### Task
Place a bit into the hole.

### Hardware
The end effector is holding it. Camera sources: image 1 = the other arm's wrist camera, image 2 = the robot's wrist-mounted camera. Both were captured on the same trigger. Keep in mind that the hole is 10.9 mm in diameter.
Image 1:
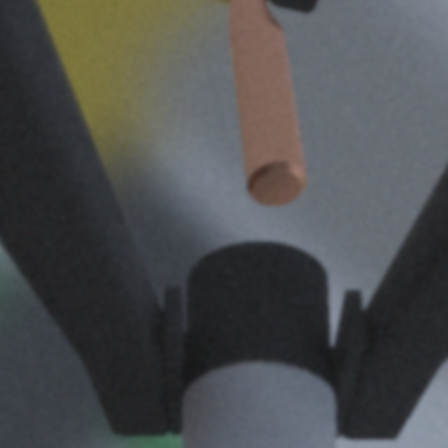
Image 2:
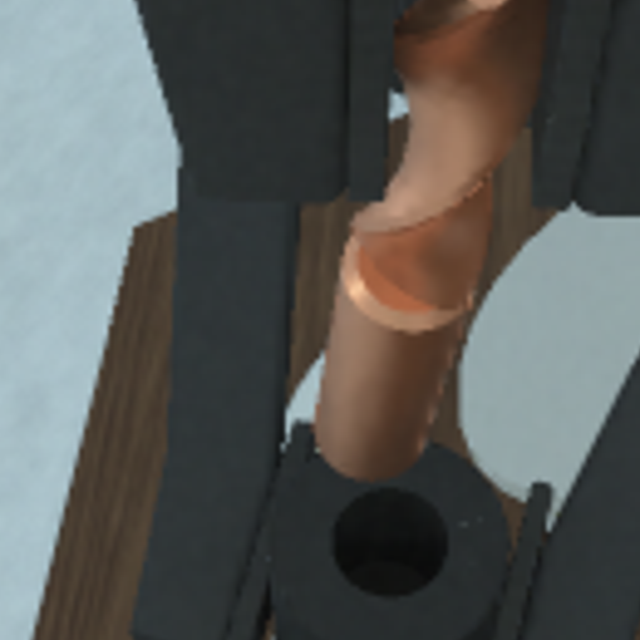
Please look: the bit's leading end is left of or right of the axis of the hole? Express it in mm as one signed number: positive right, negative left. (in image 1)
3.4
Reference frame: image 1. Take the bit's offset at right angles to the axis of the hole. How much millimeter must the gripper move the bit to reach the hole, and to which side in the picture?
3.4 mm to the left
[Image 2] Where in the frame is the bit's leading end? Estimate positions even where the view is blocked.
(369, 431)
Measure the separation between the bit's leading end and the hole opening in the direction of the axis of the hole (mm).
16.2 mm
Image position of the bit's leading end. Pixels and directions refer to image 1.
(277, 189)
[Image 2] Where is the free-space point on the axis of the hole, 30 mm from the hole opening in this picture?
(401, 401)
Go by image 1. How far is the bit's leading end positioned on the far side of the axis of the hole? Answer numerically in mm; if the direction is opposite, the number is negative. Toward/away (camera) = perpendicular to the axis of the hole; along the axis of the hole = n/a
-2.8
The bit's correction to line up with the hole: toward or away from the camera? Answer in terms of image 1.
Away
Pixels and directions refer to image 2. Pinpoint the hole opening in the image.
(390, 541)
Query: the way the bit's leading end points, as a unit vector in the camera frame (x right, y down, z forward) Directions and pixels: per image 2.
[-0.08, 0.42, 0.91]
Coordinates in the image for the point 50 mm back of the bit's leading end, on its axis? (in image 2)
(438, 156)
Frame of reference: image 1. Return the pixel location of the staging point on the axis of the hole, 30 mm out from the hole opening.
(256, 136)
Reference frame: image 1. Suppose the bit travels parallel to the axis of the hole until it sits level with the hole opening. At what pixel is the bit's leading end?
(279, 272)
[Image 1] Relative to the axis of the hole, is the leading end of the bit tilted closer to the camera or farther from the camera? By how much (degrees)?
closer, 2.3°
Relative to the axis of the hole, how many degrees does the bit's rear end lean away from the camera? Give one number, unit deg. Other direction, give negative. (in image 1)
2.3
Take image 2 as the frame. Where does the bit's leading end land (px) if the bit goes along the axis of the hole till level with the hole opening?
(365, 503)
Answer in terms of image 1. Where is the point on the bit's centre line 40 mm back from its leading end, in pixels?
(254, 20)
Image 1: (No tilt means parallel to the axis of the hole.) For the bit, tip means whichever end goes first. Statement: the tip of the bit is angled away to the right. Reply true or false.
true
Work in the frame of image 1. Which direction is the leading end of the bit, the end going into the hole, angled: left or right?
right
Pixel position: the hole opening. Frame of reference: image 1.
(257, 284)
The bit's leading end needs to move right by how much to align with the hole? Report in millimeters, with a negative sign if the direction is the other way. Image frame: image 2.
2.5
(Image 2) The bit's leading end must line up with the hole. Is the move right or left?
right
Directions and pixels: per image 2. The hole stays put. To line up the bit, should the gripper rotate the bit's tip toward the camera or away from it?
Rotate the tip 3.6° toward the camera.
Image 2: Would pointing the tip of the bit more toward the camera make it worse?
No
